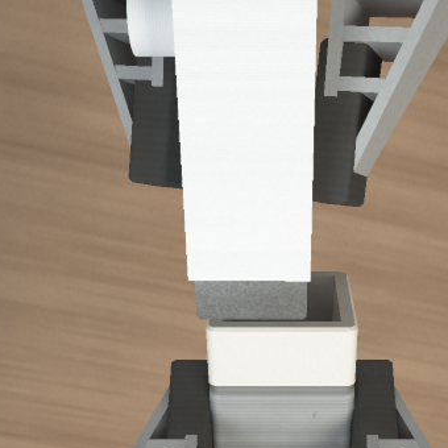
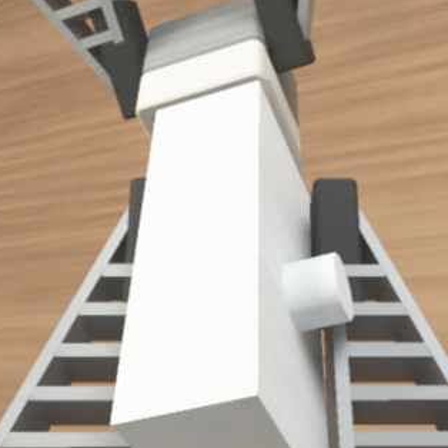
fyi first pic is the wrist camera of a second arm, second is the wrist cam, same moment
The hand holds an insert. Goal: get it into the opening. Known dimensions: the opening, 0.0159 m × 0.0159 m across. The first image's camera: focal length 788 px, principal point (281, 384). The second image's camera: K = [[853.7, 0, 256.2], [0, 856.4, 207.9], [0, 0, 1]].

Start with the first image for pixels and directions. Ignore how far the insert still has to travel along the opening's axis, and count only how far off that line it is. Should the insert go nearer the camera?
No
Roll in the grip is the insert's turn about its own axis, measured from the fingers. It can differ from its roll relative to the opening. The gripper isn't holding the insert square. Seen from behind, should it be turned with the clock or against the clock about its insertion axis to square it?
It should be turned with the clock.
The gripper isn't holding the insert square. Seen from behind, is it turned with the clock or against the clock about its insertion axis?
It's turned against the clock.
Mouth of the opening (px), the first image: (281, 297)
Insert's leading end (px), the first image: (253, 298)
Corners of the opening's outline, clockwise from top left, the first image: (229, 276), (334, 276), (341, 321), (222, 321)
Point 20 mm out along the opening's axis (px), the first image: (281, 156)
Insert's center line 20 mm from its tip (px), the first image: (251, 153)
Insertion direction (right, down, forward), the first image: [0.00, 0.86, 0.50]
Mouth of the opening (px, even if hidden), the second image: (220, 141)
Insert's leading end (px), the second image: (240, 127)
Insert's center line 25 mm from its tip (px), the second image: (236, 248)
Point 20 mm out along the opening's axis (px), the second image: (216, 233)
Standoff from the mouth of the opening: 0.0008 m
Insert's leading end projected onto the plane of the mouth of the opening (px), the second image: (240, 124)
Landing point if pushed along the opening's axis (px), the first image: (253, 303)
